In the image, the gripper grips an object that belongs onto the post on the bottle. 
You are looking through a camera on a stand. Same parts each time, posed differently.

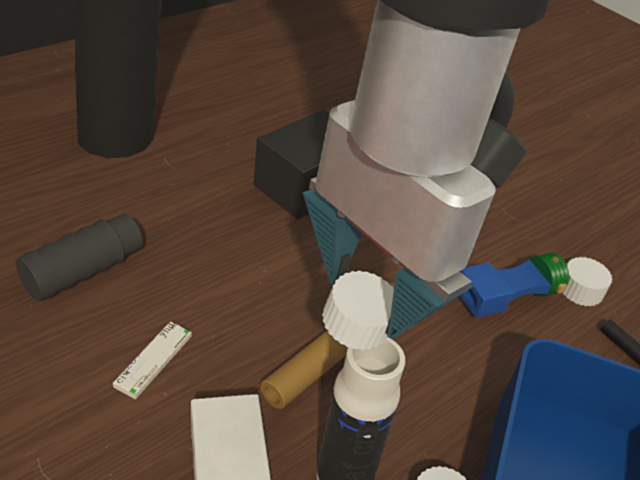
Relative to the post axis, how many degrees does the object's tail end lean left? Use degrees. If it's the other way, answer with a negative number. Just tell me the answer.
-8
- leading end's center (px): [355, 321]
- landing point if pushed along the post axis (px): [353, 330]
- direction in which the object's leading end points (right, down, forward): [-0.25, 0.67, 0.70]

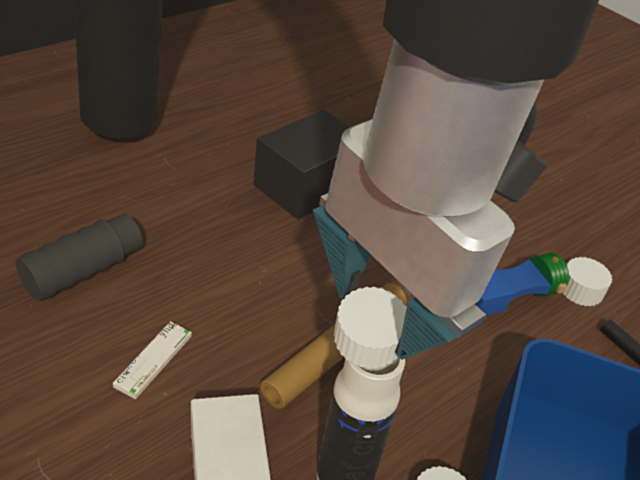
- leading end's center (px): [368, 337]
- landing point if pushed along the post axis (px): [366, 347]
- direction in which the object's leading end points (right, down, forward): [-0.09, 0.63, 0.77]

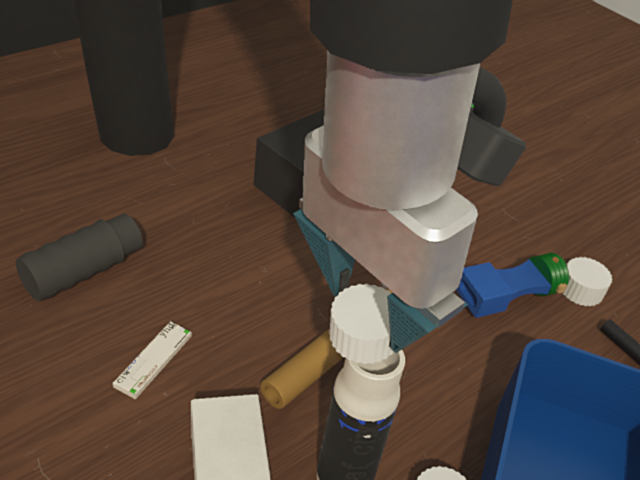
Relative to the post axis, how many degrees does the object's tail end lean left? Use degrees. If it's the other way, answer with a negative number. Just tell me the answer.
3
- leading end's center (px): [364, 334]
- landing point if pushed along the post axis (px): [362, 342]
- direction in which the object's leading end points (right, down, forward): [-0.04, 0.69, 0.72]

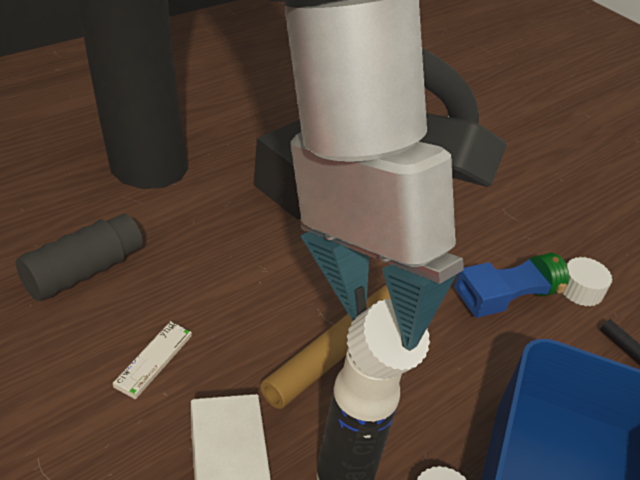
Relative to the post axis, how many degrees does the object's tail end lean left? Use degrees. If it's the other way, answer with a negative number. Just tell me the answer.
-21
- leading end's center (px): [379, 344]
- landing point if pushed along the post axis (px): [376, 355]
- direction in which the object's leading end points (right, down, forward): [-0.39, 0.39, 0.84]

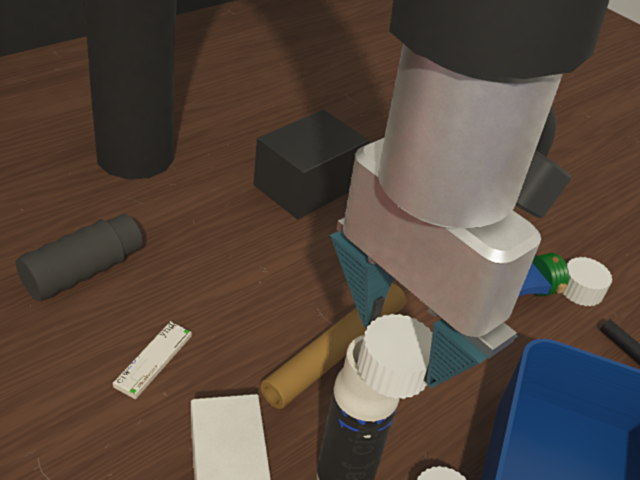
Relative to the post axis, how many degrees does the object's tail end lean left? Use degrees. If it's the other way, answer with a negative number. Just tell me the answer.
-1
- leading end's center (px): [393, 368]
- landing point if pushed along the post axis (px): [389, 382]
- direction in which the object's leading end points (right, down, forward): [-0.14, 0.74, 0.66]

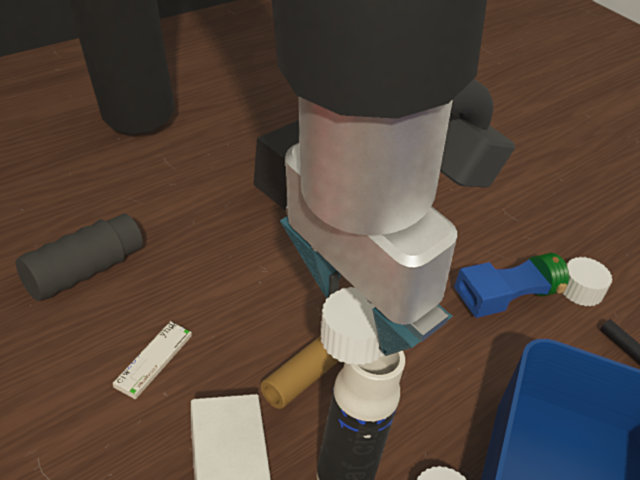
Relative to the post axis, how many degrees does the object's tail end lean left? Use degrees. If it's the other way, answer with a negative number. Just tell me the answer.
4
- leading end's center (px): [355, 337]
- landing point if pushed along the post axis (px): [354, 340]
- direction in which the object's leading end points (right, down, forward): [-0.05, 0.75, 0.66]

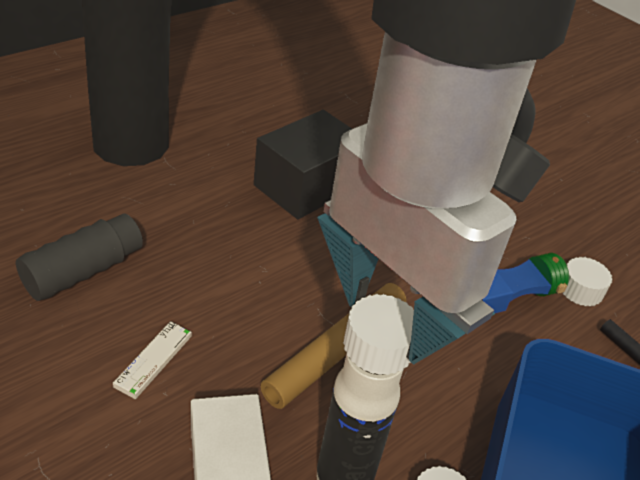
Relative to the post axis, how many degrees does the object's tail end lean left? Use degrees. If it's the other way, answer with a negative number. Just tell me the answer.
0
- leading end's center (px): [378, 346]
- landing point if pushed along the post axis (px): [376, 355]
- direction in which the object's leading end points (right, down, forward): [-0.12, 0.73, 0.67]

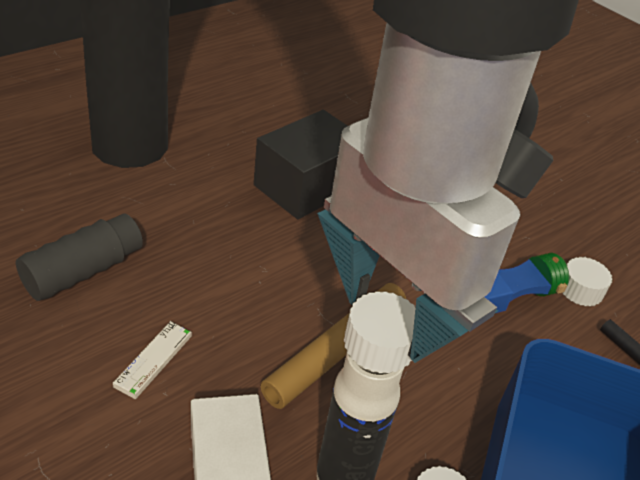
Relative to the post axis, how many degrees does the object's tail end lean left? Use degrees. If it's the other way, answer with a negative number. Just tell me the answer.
-1
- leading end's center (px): [379, 344]
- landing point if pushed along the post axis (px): [375, 359]
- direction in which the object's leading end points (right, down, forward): [-0.12, 0.72, 0.68]
